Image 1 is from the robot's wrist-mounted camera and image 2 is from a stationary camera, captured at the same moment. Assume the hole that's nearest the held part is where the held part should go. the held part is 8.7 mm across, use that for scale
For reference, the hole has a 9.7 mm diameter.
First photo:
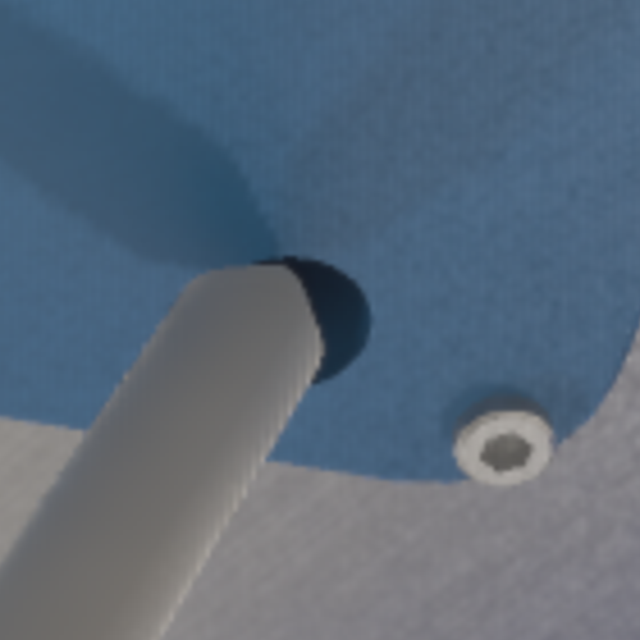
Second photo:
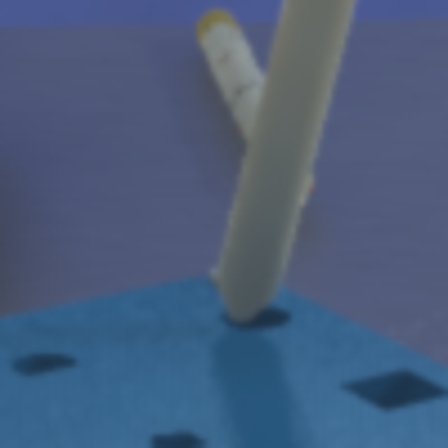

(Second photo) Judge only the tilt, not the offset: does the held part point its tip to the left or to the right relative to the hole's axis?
Left

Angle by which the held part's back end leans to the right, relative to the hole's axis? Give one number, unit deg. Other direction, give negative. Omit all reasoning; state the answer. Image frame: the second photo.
12

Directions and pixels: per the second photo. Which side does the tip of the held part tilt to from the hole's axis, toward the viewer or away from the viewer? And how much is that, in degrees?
Away, 18°

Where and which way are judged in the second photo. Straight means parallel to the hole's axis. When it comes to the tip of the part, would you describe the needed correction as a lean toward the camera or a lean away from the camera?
Toward

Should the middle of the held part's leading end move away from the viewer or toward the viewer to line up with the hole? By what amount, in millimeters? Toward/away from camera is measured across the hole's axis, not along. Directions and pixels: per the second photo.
Away, 3 mm

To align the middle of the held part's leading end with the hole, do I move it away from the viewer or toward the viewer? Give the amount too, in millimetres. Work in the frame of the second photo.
Away, 3 mm

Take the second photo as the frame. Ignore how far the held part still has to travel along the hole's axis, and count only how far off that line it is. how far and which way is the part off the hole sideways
2 mm left

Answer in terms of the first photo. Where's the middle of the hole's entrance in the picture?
(286, 324)

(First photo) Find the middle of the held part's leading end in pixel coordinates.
(275, 288)

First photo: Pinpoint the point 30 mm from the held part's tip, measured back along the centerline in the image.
(82, 595)

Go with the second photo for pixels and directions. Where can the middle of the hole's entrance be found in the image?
(255, 317)

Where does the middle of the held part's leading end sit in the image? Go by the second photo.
(239, 314)

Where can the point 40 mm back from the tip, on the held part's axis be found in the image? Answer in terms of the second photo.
(302, 68)

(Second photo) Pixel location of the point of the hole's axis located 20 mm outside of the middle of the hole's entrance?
(255, 176)

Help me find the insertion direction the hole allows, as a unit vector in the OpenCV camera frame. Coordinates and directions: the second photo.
[0.01, 0.92, 0.39]

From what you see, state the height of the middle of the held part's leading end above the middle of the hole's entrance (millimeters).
2 mm

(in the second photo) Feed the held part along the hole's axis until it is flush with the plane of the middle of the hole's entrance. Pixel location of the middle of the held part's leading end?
(239, 325)

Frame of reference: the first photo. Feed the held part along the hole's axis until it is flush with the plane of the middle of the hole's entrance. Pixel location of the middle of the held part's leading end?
(274, 270)
